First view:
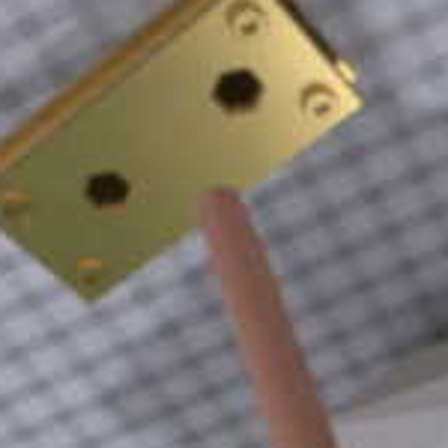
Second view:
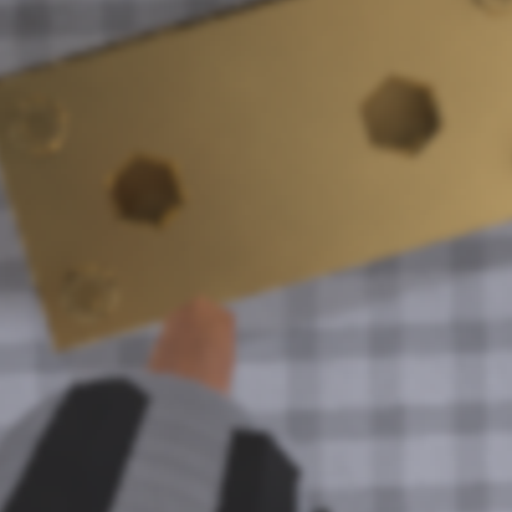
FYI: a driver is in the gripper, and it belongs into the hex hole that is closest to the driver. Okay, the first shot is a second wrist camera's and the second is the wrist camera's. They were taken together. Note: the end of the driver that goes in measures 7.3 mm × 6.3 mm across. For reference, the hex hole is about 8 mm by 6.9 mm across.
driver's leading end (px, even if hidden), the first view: [219, 204]
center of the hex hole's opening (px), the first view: [238, 92]
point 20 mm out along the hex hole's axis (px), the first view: [254, 161]
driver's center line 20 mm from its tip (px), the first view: [248, 287]
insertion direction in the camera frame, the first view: [-0.19, -0.73, 0.65]
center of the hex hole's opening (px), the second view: [145, 192]
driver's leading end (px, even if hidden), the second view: [201, 332]
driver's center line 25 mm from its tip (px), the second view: [184, 390]
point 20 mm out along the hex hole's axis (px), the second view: [147, 219]
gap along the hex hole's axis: 39 mm
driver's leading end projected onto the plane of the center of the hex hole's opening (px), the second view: [190, 265]
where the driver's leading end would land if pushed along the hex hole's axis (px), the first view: [191, 62]
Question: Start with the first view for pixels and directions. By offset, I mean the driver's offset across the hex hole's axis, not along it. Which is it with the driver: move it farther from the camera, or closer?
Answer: Move it farther from the camera, 7 mm.
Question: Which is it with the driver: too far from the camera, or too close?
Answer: Too close to the camera, 7 mm.
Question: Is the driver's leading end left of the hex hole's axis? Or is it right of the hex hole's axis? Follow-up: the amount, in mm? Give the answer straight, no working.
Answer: 6 mm left
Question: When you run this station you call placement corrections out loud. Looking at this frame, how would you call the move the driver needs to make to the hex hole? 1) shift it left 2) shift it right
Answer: 2
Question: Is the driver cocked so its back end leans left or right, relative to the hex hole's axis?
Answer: right
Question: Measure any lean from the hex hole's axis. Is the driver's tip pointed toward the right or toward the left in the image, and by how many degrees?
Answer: Toward the left, 5°
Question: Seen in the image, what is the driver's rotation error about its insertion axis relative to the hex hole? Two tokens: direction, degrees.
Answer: clockwise 14
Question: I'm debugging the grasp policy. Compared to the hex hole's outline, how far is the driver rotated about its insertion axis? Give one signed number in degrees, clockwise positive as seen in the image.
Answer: 14°
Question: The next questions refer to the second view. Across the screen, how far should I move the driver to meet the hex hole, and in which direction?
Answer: 5 mm to the left
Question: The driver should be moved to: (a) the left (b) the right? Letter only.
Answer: a
